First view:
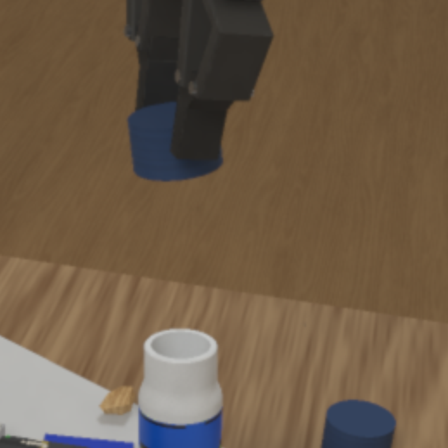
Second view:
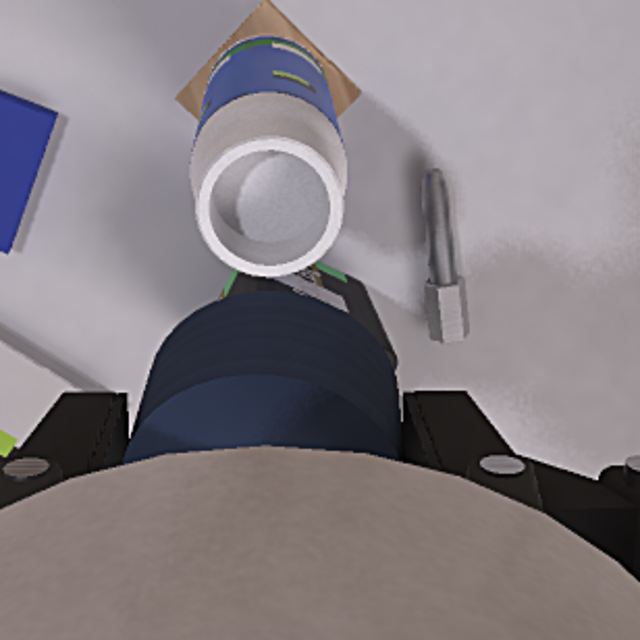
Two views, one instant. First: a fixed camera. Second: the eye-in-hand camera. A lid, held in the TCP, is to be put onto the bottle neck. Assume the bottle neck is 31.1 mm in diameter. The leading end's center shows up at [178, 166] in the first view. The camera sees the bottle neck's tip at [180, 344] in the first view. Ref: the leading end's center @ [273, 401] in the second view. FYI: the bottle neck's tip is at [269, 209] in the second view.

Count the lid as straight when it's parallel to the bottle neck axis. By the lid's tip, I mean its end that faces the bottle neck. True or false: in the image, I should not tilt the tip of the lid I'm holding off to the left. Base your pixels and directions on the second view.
False
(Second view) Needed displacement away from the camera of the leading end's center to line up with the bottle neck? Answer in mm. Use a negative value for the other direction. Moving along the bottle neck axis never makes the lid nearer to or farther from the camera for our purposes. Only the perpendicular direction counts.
-1.4
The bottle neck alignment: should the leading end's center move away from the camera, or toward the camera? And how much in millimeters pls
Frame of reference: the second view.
1.4 mm toward
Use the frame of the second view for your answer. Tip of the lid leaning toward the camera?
Yes
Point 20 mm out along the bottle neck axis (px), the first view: [180, 302]
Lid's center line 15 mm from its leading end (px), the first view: [174, 129]
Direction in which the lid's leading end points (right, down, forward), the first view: [0.09, 0.88, 0.46]
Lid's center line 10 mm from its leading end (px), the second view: [268, 442]
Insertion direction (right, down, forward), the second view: [-0.03, -0.41, 0.91]
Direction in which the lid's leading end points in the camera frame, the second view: [0.05, -0.48, 0.87]
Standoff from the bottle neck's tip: 79.8 mm
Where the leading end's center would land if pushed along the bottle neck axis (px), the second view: [269, 215]
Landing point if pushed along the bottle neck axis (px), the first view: [177, 345]
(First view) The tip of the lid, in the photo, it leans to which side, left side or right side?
right
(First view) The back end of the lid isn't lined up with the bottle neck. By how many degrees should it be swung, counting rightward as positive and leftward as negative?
+6.1°
